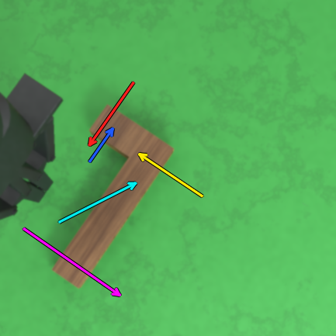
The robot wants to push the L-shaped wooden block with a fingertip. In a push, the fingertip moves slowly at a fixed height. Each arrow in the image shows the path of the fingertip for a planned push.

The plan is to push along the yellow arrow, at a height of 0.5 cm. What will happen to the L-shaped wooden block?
It slides, and turns counterclockwise by about 20° (seen from above).
